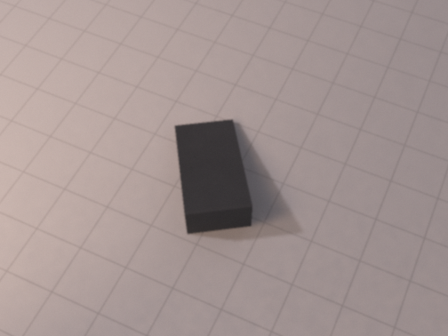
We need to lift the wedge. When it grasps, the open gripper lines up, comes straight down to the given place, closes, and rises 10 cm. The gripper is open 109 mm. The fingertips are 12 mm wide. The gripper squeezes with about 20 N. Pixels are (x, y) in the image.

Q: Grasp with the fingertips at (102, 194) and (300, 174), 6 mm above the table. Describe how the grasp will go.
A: It's held firmly, and lifts cleanly.
